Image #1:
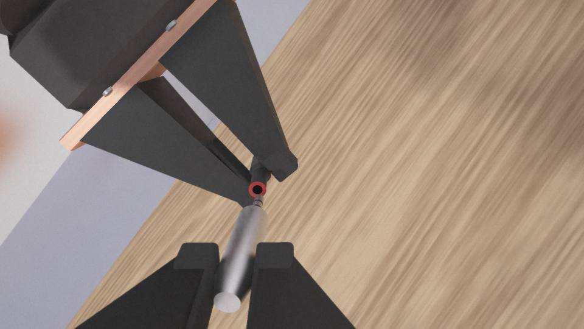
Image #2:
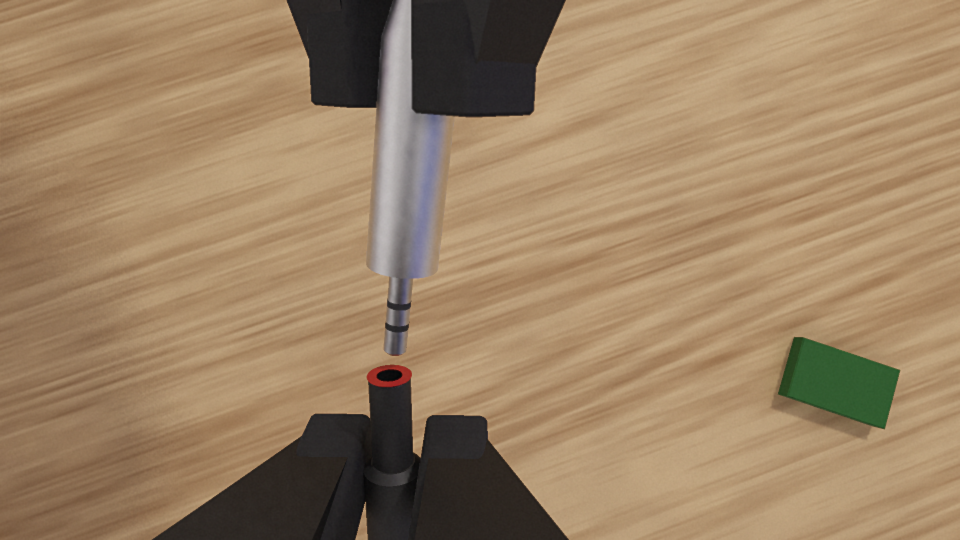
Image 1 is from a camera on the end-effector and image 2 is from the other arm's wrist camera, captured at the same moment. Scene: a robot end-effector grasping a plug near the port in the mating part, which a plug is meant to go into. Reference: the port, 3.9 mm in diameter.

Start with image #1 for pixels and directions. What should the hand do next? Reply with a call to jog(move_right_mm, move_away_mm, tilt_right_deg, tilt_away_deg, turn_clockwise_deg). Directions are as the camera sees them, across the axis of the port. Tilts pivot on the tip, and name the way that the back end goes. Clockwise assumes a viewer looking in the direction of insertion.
jog(-1.4, -1.8, 5, -5, 0)
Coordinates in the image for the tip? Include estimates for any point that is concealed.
(259,197)
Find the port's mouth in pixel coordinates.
(257,189)
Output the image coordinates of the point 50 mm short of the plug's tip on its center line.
(228,298)
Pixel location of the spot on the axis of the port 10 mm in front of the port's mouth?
(255,201)
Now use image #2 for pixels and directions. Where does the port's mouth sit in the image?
(389,375)
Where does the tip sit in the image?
(394,352)
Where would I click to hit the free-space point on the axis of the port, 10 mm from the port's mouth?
(386,313)
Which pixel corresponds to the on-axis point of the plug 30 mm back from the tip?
(412,154)
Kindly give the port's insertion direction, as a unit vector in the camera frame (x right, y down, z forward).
[-0.01, 0.95, 0.32]
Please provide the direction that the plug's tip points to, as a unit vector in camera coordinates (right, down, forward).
[-0.13, 0.94, 0.33]
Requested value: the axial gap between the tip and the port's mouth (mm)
2.8 mm
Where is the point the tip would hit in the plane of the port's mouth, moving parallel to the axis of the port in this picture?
(395,368)
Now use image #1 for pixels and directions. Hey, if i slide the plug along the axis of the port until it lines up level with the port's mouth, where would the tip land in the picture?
(260,194)
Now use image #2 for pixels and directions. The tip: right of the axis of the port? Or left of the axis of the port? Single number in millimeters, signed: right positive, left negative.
0.9
